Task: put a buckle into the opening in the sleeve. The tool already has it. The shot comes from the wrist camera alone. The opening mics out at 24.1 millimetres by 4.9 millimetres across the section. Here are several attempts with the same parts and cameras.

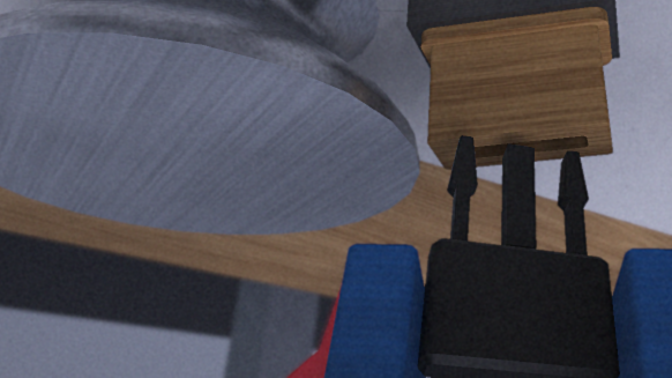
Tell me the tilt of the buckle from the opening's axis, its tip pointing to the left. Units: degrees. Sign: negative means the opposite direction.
-2
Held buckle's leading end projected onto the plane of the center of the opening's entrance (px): (517, 135)

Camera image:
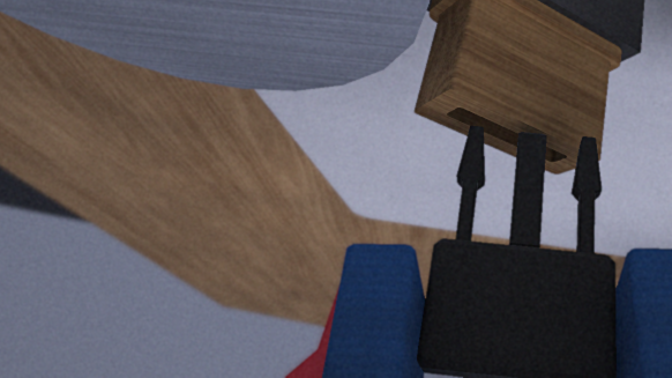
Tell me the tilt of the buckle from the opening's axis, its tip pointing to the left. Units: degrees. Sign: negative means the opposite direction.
+4
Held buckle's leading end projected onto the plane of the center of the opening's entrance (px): (533, 128)

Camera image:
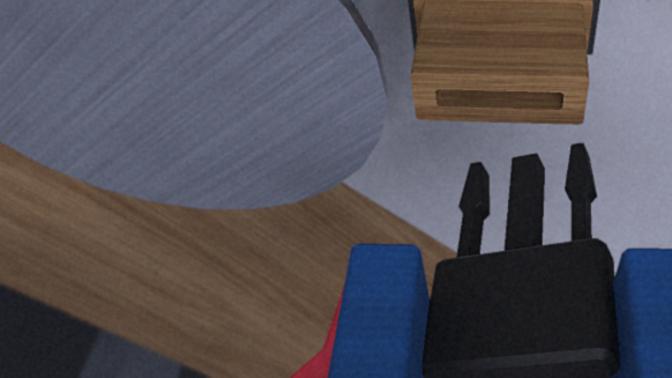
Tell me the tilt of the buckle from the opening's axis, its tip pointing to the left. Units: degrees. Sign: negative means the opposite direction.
-3
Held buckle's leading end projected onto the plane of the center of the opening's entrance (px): (529, 107)

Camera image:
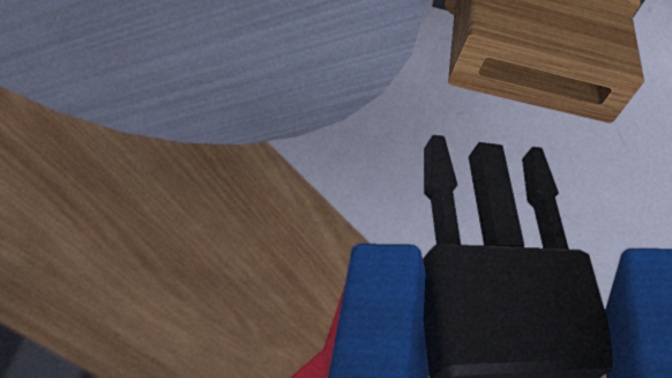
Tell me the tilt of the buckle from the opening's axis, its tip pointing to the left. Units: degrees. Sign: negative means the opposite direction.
+11
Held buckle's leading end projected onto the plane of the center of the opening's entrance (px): (486, 102)

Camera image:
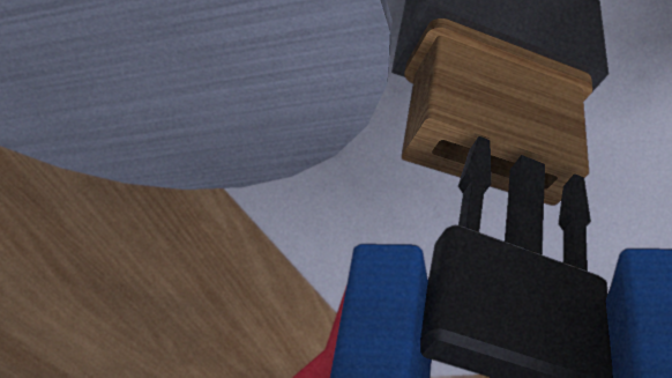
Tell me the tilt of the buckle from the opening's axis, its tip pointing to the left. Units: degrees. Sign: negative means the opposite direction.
-3
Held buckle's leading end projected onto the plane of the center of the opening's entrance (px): (527, 156)

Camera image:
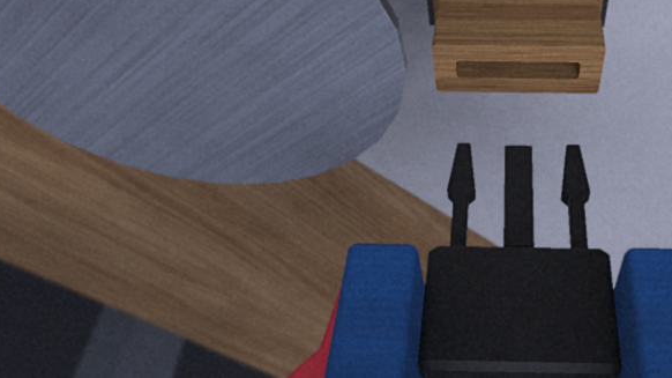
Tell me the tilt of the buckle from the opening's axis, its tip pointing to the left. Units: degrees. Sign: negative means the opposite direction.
0
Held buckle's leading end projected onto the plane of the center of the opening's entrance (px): (517, 70)
